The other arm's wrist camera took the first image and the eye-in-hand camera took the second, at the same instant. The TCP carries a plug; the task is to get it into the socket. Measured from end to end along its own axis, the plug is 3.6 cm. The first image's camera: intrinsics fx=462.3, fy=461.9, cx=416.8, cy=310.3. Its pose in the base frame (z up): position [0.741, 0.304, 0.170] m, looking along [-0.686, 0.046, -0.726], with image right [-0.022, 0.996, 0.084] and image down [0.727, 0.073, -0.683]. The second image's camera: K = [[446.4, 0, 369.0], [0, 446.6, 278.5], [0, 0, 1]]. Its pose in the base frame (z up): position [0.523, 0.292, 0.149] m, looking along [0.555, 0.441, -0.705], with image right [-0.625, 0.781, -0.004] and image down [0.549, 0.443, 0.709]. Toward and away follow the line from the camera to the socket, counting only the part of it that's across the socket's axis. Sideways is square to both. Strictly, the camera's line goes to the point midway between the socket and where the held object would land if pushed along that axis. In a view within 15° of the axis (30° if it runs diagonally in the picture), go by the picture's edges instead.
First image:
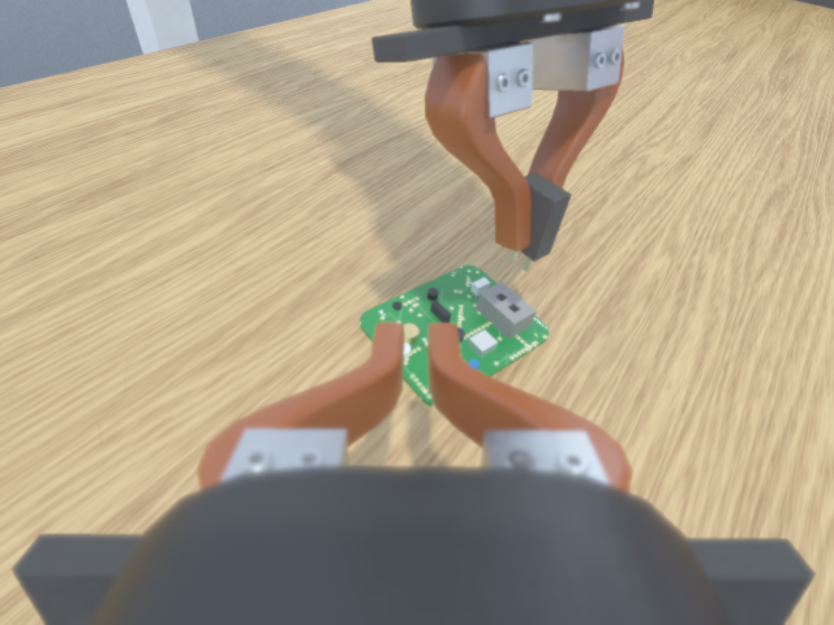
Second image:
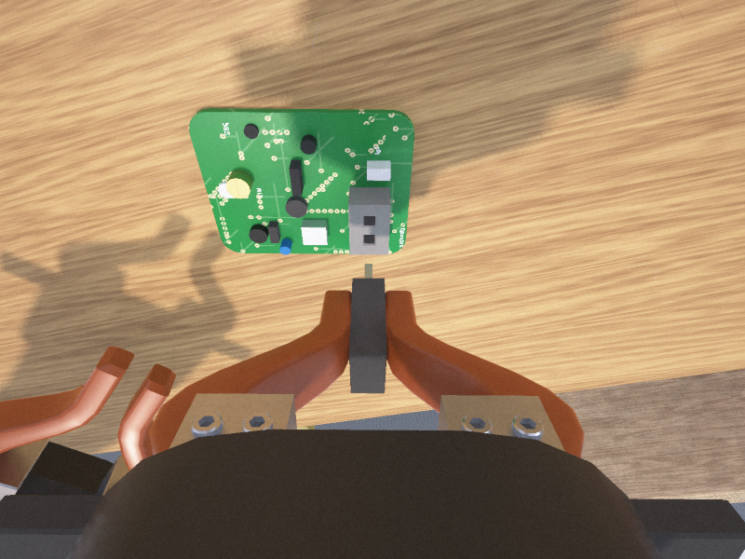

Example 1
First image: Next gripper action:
It's lined up and straight, so guide it straight in.
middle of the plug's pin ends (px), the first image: (519, 264)
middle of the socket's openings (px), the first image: (507, 301)
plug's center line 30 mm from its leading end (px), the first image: (540, 200)
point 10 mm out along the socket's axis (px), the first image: (513, 285)
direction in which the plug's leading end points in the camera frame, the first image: [-0.08, 0.69, 0.72]
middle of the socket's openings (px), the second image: (369, 231)
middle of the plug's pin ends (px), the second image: (368, 276)
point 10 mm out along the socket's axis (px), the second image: (369, 250)
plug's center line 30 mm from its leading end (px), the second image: (367, 356)
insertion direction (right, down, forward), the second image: [0.00, -0.71, 0.70]
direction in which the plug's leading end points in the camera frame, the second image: [0.00, -0.71, 0.71]
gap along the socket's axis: 21.8 mm
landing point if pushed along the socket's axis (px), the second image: (368, 231)
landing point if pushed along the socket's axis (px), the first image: (507, 302)
